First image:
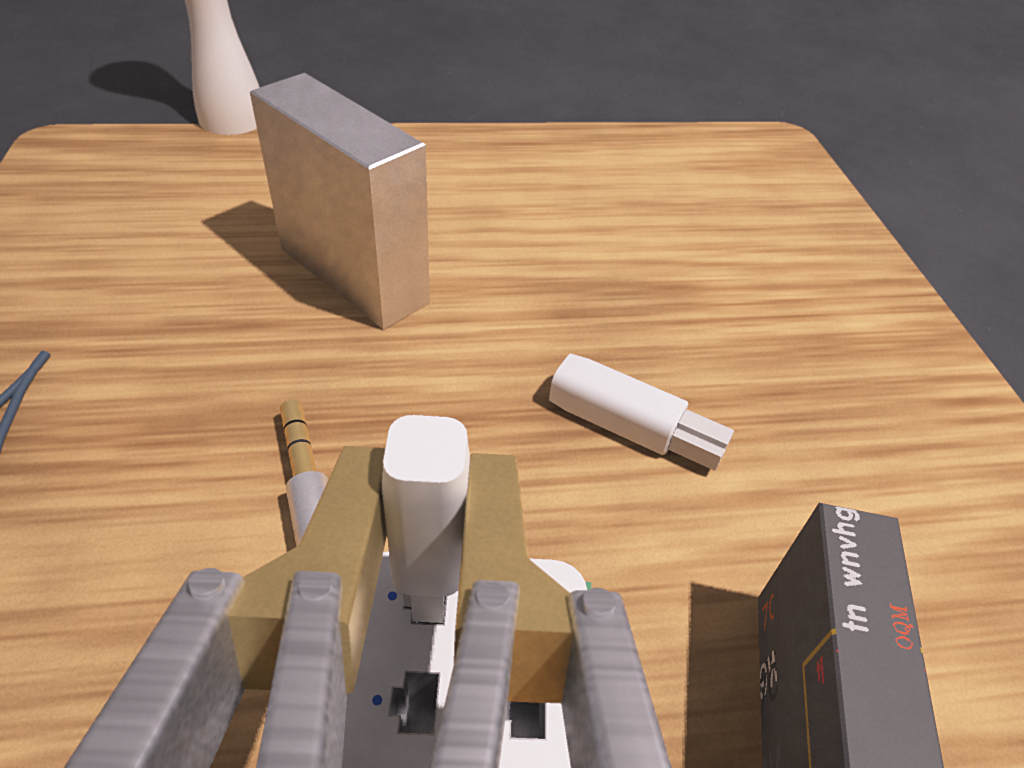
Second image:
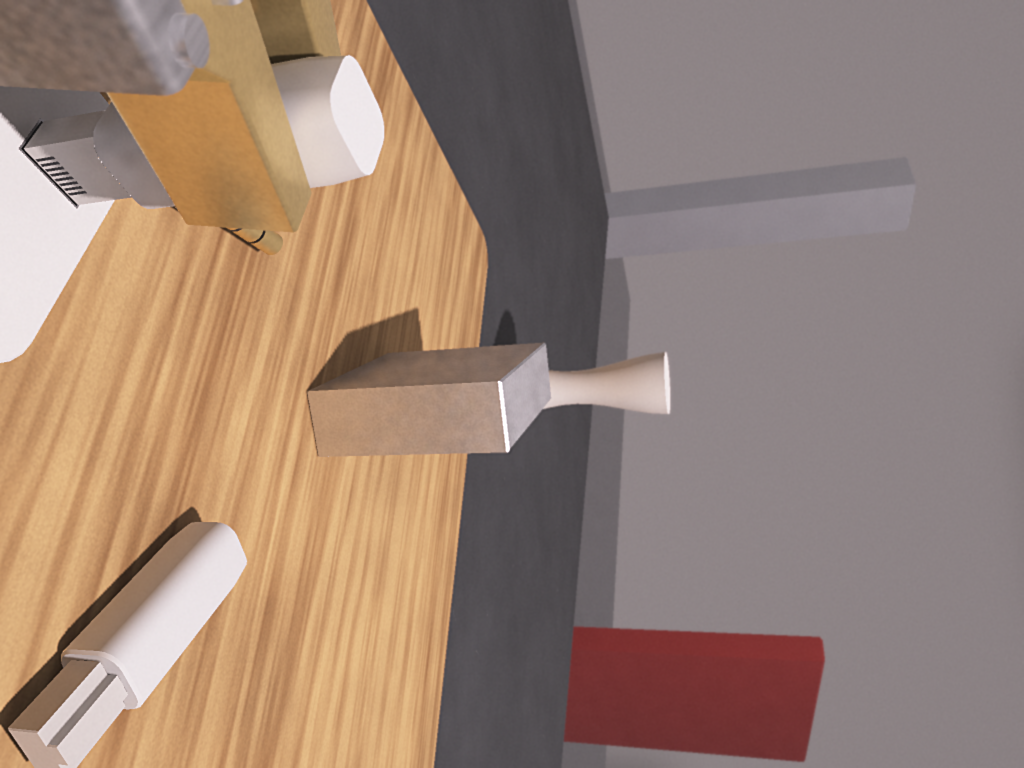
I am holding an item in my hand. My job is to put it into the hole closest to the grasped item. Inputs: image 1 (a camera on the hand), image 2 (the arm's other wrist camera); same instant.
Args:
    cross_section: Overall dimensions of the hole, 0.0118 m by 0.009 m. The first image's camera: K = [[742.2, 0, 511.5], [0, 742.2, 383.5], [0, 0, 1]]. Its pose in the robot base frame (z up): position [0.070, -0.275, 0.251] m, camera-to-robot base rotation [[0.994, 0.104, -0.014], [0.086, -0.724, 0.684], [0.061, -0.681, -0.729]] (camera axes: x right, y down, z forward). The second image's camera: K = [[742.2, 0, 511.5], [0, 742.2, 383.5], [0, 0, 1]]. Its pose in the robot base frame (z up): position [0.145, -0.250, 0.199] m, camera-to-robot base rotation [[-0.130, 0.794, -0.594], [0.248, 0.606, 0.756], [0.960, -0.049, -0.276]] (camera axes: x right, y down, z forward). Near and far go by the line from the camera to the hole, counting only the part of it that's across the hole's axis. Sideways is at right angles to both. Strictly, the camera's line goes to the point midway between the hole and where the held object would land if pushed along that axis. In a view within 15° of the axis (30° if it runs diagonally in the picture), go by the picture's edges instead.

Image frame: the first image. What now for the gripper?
It's lined up and straight, so push it straight in.
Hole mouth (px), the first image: (430, 598)
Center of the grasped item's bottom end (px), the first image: (430, 597)
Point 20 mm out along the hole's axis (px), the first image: (428, 551)
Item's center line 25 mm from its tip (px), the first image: (428, 538)
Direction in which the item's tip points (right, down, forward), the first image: [-0.07, 0.68, 0.73]
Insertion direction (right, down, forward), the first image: [-0.06, 0.68, 0.73]
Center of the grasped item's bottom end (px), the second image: (60, 164)
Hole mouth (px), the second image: (59, 164)
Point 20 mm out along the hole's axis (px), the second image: (161, 147)
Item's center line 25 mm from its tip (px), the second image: (189, 143)
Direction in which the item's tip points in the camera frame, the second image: [-0.96, 0.04, 0.28]
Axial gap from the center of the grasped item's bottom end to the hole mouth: 0.2 mm
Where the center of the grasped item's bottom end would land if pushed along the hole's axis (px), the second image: (59, 164)
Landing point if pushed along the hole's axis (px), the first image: (430, 598)
